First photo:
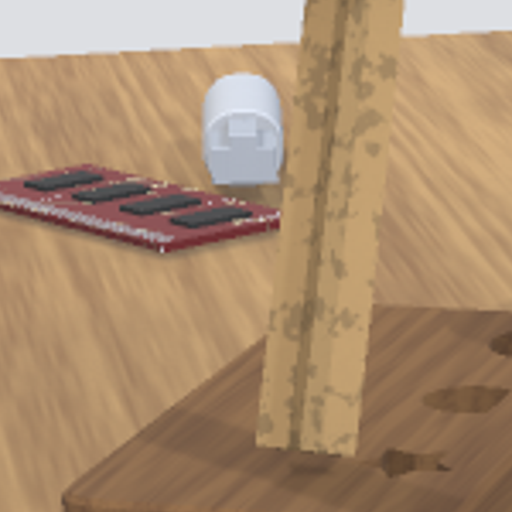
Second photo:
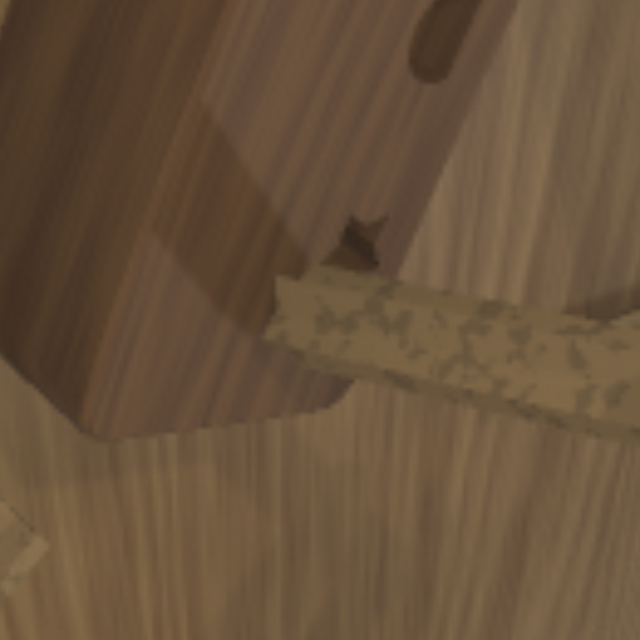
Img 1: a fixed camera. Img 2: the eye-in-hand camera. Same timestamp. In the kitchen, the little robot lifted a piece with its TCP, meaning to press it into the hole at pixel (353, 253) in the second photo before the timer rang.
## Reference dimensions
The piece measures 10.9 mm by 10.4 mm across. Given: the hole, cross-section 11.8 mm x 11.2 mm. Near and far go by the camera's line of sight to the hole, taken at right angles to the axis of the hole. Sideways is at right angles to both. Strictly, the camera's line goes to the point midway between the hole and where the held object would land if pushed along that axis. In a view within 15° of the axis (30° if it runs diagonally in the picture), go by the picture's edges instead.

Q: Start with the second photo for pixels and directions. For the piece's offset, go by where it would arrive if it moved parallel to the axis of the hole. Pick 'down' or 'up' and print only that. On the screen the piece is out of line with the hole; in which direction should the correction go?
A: up
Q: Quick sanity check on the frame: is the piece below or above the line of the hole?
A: Below
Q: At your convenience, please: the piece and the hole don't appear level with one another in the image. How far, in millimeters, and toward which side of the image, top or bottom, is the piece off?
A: Toward the bottom, 8.9 mm
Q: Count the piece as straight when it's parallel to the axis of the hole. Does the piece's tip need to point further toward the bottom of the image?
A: No
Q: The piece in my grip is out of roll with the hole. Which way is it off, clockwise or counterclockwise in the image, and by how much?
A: Counterclockwise, by 9°.
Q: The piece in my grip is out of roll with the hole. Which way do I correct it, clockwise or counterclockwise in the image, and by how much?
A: Clockwise, by 9°.
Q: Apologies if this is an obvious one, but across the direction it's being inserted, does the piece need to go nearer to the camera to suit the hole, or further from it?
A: further
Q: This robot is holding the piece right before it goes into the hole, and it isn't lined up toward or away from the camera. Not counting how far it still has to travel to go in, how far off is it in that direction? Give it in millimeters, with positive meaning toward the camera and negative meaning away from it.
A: +6.4 mm
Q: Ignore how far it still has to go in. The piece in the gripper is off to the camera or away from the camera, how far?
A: To the camera, 6.4 mm.
